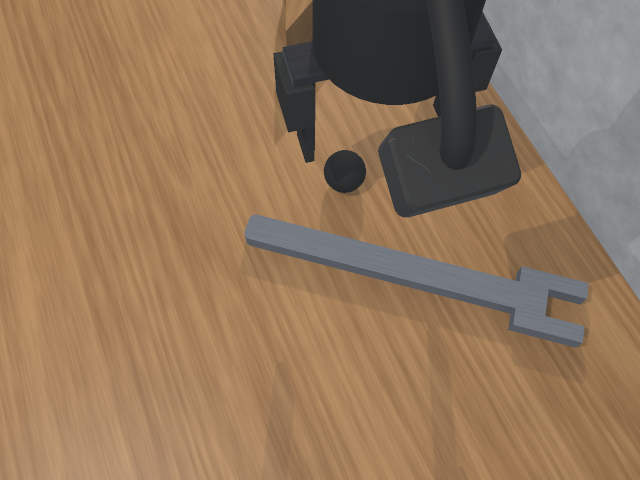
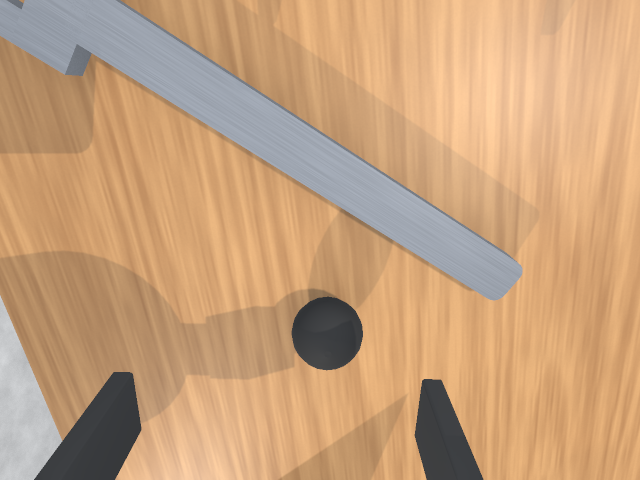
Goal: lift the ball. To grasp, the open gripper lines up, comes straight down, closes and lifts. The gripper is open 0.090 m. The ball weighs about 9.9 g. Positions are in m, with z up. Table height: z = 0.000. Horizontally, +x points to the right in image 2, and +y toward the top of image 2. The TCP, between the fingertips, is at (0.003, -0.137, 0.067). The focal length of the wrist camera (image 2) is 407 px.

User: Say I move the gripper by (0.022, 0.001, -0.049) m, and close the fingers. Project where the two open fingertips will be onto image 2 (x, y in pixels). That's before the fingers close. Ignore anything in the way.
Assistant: (237, 318) and (443, 323)

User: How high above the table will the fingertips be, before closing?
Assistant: 0.018 m

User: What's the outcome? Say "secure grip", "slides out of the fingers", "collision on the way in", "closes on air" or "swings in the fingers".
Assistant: secure grip

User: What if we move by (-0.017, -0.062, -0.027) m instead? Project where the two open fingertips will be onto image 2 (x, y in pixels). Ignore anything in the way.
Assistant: (146, 471) and (352, 476)

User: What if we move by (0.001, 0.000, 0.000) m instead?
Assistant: (142, 399) and (420, 406)
